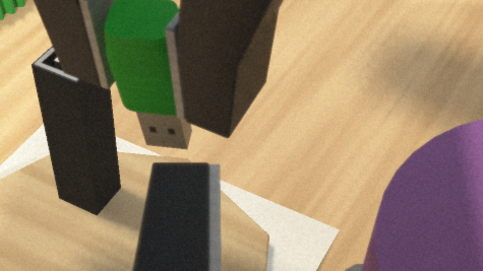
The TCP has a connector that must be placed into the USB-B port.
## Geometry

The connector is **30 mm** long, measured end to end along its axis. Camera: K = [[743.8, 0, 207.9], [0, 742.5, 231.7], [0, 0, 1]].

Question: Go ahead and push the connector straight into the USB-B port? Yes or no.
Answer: No. Swing the connector's rear end 9° to the right and 10° further from the camera, pivoting on its tip. Turn it 17° clockwise, as seen from its rear end. Move the connector 18.8 mm to the left and 26.0 mm further from the camera. Then guide it straight in.
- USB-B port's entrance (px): [69, 59]
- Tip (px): [171, 132]
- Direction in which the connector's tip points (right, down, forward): [0.11, 0.47, 0.88]
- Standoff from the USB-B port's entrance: 1.2 mm
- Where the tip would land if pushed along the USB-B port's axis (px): [171, 136]
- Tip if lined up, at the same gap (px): [68, 54]
